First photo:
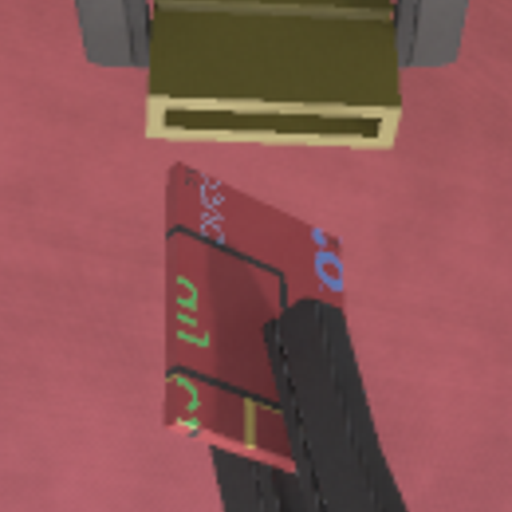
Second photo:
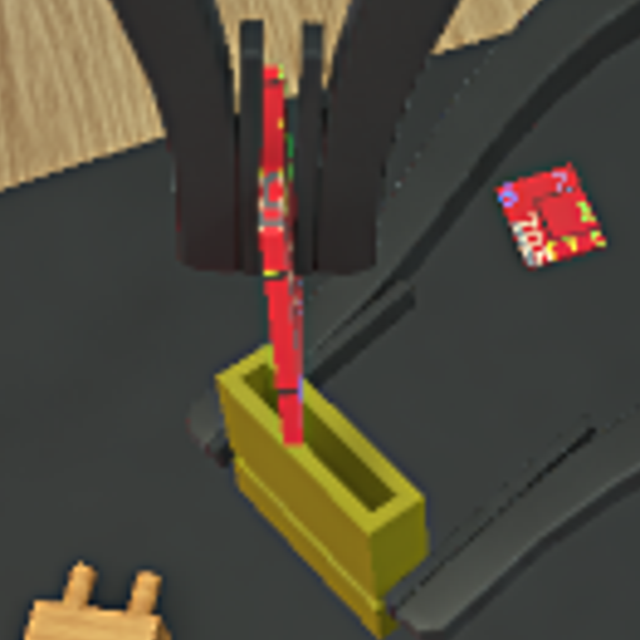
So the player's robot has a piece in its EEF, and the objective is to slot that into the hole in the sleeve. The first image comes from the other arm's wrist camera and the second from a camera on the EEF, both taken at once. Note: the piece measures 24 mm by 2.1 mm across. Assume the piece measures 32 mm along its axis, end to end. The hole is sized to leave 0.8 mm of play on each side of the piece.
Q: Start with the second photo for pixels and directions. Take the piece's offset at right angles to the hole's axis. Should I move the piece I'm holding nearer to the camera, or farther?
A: I should move it nearer.
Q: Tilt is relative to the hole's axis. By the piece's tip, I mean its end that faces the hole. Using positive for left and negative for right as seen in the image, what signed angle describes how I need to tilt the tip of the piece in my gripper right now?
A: -2°
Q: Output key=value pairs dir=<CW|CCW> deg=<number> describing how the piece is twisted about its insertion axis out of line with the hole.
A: dir=CW deg=36
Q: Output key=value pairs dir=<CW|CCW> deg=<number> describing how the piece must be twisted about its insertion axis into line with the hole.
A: dir=CCW deg=36
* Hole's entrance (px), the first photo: (272, 122)
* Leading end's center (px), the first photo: (256, 204)
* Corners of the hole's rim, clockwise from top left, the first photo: (164, 108), (382, 118), (377, 137), (163, 128)
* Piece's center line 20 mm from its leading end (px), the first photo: (261, 356)
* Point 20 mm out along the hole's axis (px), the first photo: (274, 265)
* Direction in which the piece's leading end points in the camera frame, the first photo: [-0.04, -0.81, 0.58]
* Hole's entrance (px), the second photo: (316, 434)
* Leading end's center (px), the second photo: (292, 361)
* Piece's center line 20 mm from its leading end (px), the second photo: (280, 231)
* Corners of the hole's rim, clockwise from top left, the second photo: (239, 378), (265, 362), (398, 495), (371, 513)
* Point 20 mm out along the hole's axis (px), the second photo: (299, 317)
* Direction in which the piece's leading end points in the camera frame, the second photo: [0.07, 0.60, 0.80]
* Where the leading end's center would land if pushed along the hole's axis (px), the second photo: (303, 426)
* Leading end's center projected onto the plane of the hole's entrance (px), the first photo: (256, 124)
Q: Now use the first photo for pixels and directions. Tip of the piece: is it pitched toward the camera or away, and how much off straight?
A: Away, 2°
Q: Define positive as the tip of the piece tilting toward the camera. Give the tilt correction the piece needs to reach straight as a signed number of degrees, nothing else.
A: 2
